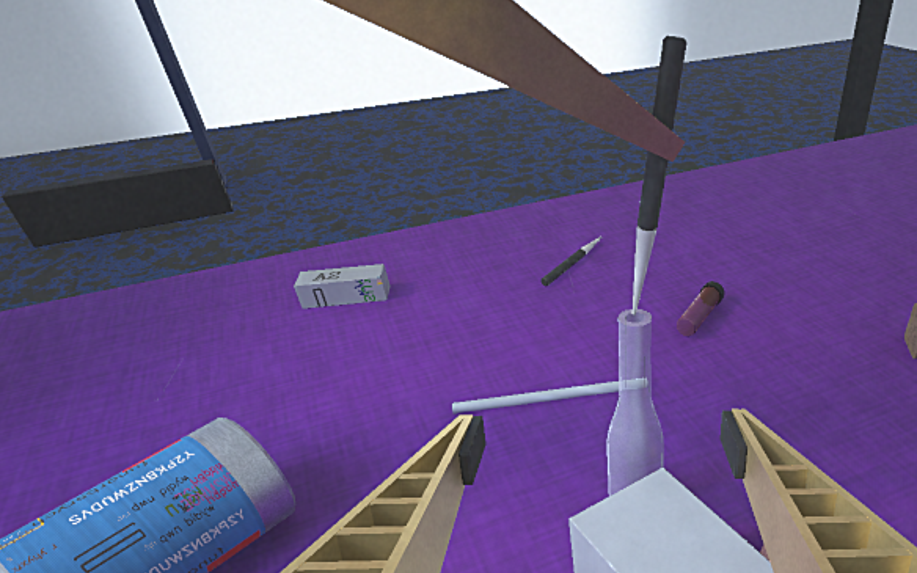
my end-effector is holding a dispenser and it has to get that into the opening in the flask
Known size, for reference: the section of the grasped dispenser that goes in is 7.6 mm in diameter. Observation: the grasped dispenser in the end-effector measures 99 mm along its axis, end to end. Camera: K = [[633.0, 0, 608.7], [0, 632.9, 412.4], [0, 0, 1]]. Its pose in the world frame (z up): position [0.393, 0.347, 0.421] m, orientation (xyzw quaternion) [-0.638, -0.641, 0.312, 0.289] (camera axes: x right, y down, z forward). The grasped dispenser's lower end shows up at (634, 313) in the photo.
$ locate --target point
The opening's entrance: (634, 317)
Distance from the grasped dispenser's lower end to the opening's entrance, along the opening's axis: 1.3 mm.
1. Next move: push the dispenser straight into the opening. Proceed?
No. Tilt the dispenser's back end 8° to the left and 6° toward the viewer, pivoting on its leading end. Move the dispenser 1.0 mm toward the viewer. Then slide it straight in.
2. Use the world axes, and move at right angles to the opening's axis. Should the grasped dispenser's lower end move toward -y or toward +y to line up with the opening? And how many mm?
+y, 0.4 mm
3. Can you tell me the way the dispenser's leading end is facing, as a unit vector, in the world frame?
[0.09, -0.14, -0.99]
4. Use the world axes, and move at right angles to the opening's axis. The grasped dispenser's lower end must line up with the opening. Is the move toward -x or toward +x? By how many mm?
+x, 1.0 mm
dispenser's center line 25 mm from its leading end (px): (642, 255)
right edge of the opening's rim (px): (644, 317)
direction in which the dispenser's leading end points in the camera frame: [-0.11, 0.82, 0.56]
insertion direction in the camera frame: [0.03, 0.77, 0.64]
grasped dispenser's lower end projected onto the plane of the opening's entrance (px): (634, 316)
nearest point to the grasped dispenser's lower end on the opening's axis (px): (634, 314)
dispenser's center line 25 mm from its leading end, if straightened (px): (633, 257)
